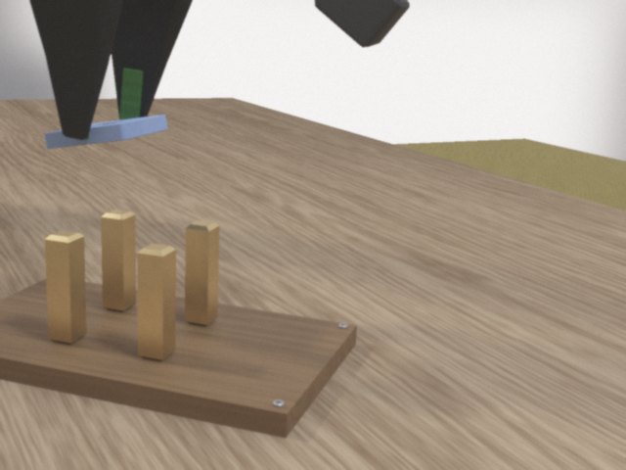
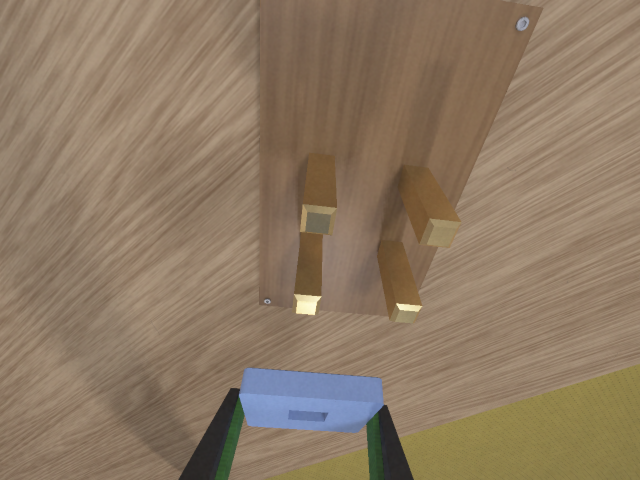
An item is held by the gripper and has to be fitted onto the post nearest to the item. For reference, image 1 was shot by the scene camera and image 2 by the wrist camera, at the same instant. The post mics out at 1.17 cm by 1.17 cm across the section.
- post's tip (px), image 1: (118, 212)
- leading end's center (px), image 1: (109, 139)
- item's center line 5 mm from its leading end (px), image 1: (107, 128)
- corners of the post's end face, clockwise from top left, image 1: (106, 212), (115, 209), (130, 211), (121, 214)
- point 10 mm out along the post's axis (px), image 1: (118, 191)
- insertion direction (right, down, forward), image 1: [-0.05, 0.96, 0.26]
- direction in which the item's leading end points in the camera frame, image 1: [0.13, 0.97, 0.19]
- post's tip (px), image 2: (306, 307)
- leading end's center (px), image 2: (309, 392)
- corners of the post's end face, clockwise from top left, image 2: (297, 300), (316, 302), (314, 314), (296, 313)
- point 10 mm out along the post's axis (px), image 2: (304, 327)
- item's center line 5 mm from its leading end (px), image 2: (307, 408)
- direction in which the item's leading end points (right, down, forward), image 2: [0.03, -0.74, 0.67]
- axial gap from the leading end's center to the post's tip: 35.2 mm
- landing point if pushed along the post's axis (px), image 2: (312, 312)
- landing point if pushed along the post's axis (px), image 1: (110, 212)

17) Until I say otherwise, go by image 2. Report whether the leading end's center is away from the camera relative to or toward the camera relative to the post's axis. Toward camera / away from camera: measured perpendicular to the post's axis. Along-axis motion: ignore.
away

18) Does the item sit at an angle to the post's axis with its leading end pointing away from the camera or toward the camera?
toward

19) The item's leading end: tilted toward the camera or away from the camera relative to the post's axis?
toward
